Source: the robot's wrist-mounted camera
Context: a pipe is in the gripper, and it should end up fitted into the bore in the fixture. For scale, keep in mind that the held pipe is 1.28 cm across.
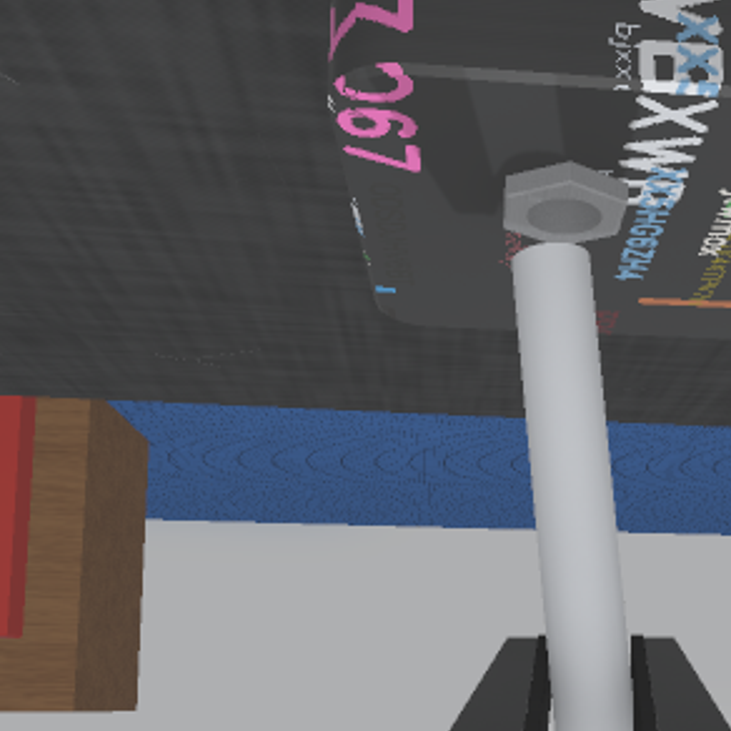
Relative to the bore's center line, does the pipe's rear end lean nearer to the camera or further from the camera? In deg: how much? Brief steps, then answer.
If it were straight, the pipe would be seen about 66° from end-on
It's seen about 67° from end-on
Its rear end leans 67 - 66 = 1° further from the camera, so its tip points nearer to the camera
=> further, 1°
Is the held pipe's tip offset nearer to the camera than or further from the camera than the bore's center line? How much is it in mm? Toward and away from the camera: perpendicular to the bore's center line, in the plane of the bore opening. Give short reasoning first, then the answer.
Tip at (550, 259), bore at (564, 217)
Gap along the axis ≈ 11.9 mm
Pushed straight in, it lands at (550, 190)
Its miss has a component of 26.3 px nearer to the camera
Scale that way ≈ 2.86 px/mm
Offset = 26.3 / 2.86 = 9.2 mm
=> nearer, 9.2 mm
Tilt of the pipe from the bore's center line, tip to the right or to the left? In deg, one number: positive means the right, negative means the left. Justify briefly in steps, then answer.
Tip at (550, 259)
50 mm back along its center line: (579, 561)
If it were straight, that would be at (549, 562)
The difference has a component of 30.2 px to the right
At about 6.29 px/mm, that's 30.2 / 6.29 = 4.8 mm
Its rear end leans asin(4.8 / 50) = 6° that way, so its tip points to the left
=> -6
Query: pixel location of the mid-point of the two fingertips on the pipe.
(590, 666)
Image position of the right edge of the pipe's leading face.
(589, 256)
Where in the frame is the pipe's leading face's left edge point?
(511, 262)
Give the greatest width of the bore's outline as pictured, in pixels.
76 px
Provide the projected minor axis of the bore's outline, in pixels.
36 px
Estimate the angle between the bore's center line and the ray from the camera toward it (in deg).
64°
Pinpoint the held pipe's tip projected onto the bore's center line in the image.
(563, 282)
